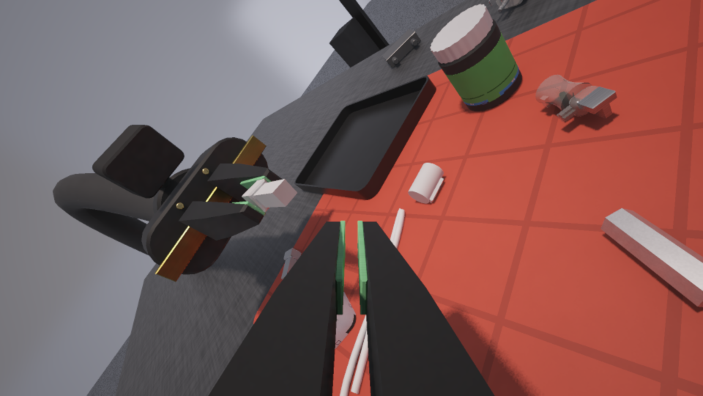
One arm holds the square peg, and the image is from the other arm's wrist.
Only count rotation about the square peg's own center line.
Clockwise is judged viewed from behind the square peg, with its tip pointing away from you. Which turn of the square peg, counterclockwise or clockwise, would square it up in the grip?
clockwise
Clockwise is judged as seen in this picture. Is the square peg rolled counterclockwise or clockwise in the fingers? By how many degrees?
clockwise, 11 degrees
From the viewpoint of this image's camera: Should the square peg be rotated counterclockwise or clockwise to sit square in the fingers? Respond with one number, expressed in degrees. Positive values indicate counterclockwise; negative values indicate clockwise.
11
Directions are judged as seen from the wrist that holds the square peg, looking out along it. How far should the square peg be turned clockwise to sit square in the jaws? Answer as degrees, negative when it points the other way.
11
